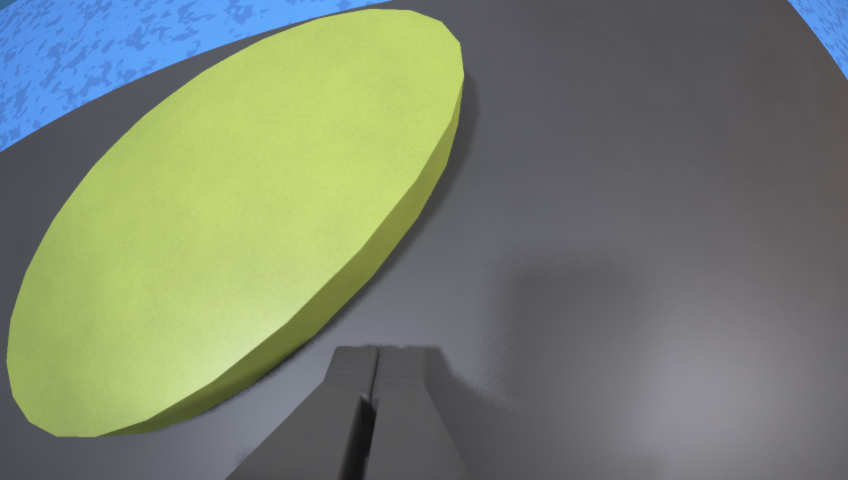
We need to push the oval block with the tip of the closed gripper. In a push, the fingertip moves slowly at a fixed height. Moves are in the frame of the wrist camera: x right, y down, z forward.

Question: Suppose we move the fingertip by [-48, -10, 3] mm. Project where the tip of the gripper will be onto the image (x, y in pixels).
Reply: [204, 328]

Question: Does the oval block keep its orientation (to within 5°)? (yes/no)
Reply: no

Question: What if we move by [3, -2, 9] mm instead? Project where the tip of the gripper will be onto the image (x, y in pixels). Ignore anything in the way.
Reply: [395, 361]

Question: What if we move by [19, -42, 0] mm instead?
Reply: [458, 204]
